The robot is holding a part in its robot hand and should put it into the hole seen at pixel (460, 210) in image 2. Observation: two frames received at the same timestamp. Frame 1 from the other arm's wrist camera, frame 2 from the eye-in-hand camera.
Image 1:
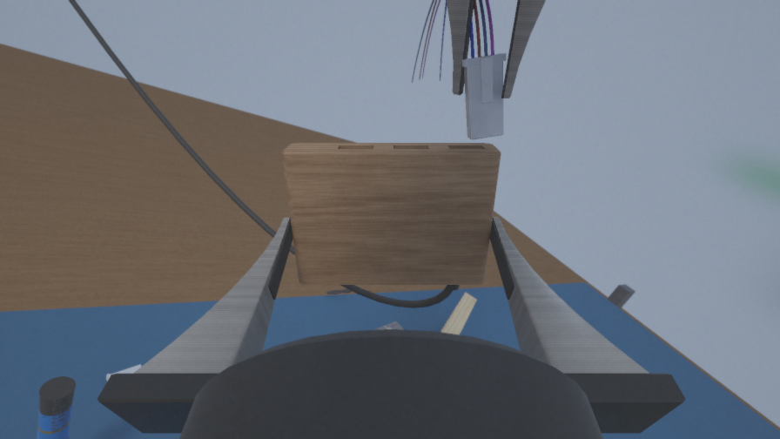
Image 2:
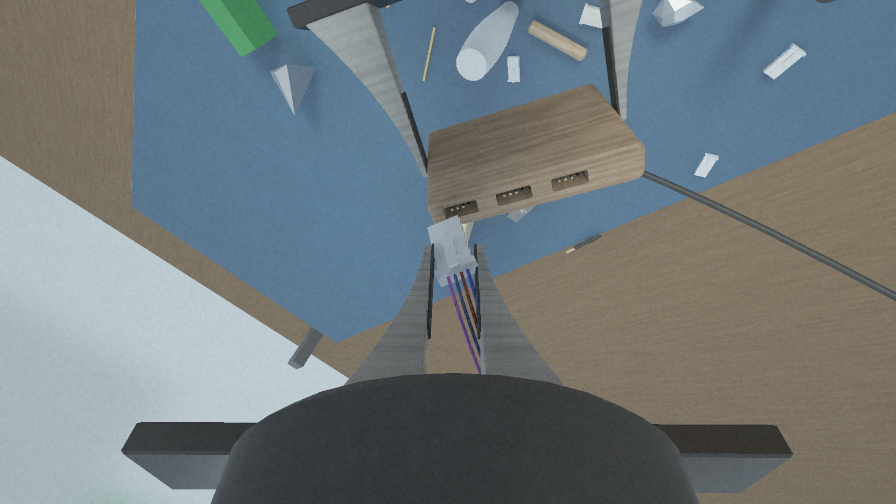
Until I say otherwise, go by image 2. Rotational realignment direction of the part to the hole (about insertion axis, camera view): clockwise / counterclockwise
clockwise
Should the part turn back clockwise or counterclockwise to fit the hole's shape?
clockwise
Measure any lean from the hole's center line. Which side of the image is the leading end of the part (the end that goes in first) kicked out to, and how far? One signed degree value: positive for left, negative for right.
8°
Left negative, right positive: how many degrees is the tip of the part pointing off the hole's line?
-8°
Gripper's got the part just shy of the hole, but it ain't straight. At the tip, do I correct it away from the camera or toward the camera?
Toward
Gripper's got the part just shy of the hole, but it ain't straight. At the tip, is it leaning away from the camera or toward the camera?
Away
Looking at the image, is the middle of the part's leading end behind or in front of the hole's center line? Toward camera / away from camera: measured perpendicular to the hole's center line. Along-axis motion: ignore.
Behind
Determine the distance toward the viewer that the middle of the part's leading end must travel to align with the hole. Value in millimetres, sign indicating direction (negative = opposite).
+4
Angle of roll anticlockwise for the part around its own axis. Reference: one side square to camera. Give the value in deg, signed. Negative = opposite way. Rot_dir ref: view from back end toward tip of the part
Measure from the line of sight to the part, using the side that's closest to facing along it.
+8
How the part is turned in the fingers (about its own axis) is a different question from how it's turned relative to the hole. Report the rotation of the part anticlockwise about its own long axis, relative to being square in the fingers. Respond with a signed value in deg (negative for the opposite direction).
+20
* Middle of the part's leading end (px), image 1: (485, 136)
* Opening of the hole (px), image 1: (466, 147)
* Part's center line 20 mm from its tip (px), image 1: (483, 71)
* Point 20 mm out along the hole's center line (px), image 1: (472, 81)
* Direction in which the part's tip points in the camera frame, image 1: [0.14, 0.90, 0.42]
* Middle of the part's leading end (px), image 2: (444, 225)
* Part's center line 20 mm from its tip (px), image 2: (455, 264)
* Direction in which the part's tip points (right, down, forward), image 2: [-0.17, -0.63, 0.76]
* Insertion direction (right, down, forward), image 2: [-0.03, -0.67, 0.74]
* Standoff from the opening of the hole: 3 mm
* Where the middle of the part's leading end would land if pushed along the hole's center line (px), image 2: (444, 219)
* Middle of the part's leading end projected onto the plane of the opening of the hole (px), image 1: (484, 145)
